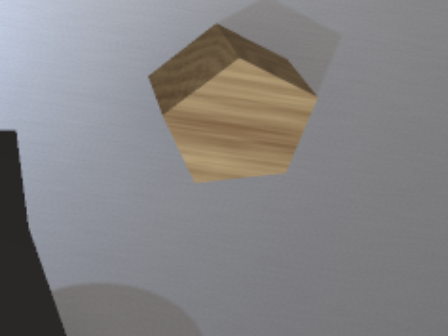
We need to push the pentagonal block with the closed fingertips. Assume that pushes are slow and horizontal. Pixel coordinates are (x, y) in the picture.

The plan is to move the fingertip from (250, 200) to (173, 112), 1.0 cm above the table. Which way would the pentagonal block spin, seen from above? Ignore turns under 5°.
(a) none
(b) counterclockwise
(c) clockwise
c
